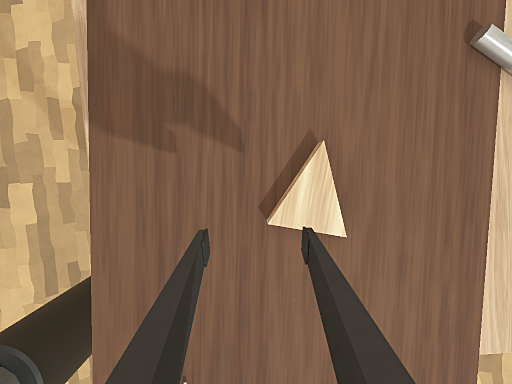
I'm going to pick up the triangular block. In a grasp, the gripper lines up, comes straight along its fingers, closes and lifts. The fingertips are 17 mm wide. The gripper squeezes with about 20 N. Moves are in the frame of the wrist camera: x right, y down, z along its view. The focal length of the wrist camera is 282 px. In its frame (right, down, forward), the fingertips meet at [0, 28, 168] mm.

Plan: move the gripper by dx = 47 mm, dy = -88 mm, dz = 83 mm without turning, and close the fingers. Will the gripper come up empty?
Yes

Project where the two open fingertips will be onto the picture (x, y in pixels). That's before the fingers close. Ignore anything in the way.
[278, 125] and [339, 124]

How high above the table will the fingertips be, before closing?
23 mm
